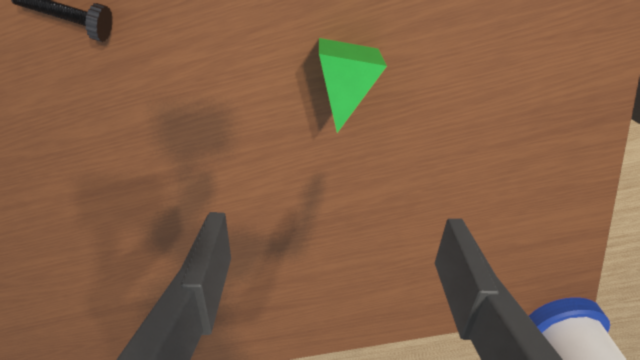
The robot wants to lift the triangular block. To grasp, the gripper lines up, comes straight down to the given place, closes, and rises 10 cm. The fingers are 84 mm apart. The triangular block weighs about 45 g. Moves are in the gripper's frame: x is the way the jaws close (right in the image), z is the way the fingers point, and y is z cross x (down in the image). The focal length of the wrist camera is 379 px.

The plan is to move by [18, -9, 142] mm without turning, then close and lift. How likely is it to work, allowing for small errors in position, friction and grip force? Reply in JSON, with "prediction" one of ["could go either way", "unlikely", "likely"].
{"prediction": "likely"}
